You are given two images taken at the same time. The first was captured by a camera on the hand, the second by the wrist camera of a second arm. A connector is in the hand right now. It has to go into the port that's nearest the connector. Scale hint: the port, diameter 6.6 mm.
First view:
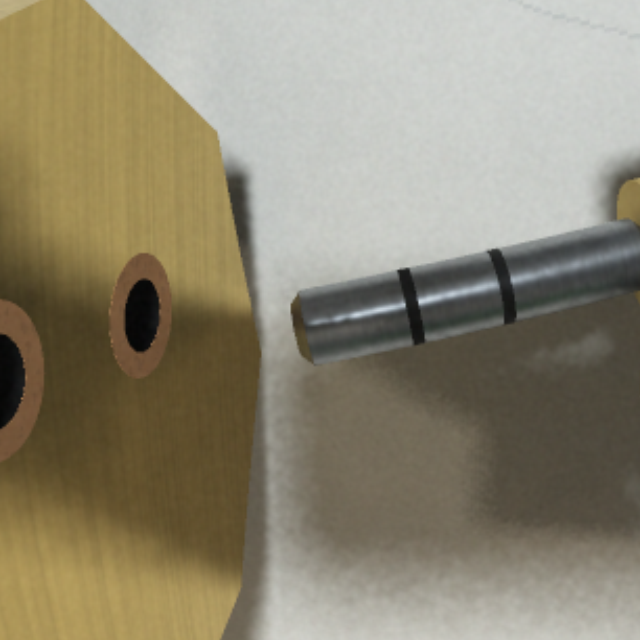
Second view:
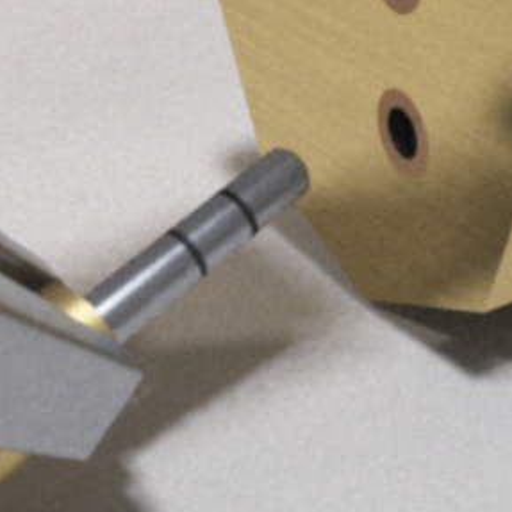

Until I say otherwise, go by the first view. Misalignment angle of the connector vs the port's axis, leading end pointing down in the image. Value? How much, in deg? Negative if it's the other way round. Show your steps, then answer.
Leading end at x=296, y=330
20 mm back along its center line: x=534, y=278
If it were straight, that would be at x=545, y=341
The difference has a component of 64.7 px up in the image
At about 12.39 px/mm, that's 64.7 / 12.39 = 5.2 mm
Its back end leans asin(5.2 / 20) = 15° that way, so its leading end points down in the image
So: 15

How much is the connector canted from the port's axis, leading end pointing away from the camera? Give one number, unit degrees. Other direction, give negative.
-12

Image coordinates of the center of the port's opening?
x=142, y=315

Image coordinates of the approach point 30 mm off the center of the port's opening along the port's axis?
x=489, y=339

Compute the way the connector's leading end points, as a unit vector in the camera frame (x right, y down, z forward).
[-0.98, 0.20, -0.10]

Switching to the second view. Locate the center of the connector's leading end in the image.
x=296, y=165

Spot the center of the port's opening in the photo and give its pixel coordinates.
x=402, y=133

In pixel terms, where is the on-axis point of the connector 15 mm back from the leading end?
x=197, y=244

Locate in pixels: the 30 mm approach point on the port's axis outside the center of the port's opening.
x=169, y=204

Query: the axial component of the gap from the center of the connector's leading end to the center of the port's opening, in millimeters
14.4

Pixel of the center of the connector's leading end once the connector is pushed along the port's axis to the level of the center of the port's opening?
x=402, y=133

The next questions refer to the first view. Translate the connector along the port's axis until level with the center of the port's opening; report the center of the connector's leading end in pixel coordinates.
x=142, y=316

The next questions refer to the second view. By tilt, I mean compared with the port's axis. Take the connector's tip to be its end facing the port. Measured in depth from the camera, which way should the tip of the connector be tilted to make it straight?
Toward the camera

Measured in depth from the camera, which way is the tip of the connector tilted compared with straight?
Away from the camera
